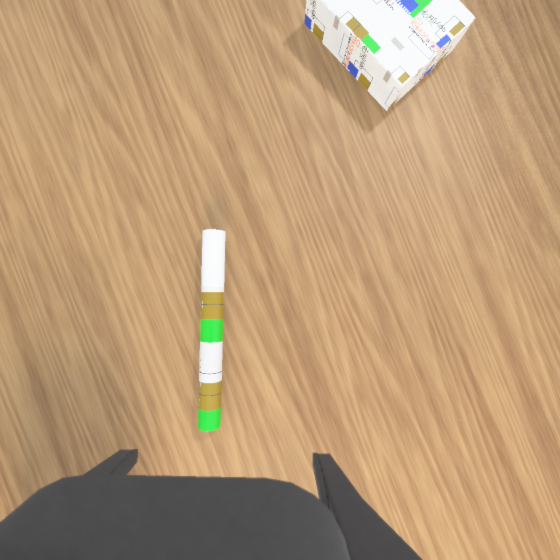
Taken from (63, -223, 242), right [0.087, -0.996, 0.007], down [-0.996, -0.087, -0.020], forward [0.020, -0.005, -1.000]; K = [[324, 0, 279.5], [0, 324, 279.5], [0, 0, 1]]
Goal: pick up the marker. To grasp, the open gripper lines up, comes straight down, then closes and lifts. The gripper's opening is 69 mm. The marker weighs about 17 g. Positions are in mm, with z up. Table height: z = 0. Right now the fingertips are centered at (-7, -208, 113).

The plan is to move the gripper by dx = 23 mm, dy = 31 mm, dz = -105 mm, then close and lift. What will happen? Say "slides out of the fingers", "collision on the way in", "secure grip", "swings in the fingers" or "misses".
secure grip

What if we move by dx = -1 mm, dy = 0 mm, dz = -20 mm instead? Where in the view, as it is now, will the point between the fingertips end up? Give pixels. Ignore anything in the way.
(232, 435)

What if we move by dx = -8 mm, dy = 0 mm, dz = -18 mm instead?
(230, 453)

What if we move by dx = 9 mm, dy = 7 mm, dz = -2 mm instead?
(210, 429)

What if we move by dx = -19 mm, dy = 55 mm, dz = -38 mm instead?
(126, 444)
